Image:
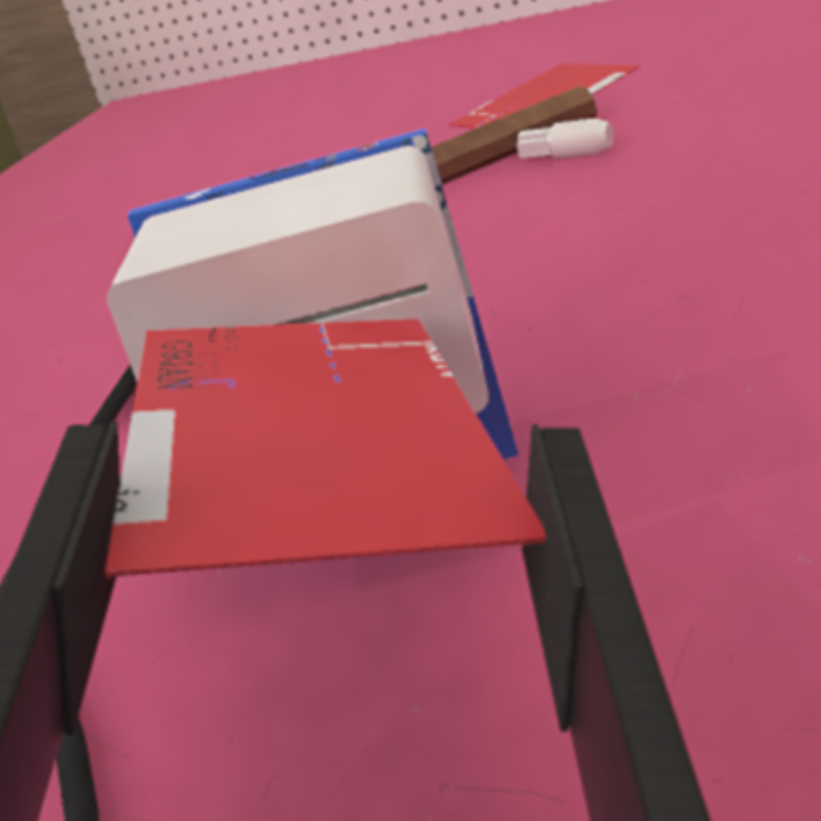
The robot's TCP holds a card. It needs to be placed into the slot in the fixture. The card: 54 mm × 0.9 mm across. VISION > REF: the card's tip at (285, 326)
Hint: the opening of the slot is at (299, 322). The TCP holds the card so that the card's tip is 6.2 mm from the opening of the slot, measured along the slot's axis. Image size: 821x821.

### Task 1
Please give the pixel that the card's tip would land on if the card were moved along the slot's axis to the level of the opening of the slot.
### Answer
(287, 311)
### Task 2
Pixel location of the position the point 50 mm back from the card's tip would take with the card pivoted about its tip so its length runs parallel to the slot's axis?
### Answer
(263, 478)
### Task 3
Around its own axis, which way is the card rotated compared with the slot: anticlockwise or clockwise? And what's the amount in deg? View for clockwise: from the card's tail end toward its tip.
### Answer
Clockwise, 17.1 degrees
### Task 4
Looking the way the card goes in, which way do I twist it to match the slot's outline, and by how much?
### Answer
Counterclockwise, 17.1°
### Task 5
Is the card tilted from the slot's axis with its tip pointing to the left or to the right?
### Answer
Left
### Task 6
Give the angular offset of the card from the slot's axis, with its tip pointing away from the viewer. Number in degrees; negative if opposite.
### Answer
+9.5
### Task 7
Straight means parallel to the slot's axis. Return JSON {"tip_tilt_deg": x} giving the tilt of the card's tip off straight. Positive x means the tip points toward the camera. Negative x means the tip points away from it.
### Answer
{"tip_tilt_deg": -9.5}
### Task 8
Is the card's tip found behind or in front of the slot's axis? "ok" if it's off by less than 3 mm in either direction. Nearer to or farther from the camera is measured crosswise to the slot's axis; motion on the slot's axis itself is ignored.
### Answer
ok
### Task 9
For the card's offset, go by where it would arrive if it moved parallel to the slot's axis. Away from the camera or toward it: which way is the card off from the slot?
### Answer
toward
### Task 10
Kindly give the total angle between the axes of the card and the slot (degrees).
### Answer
11.7 degrees
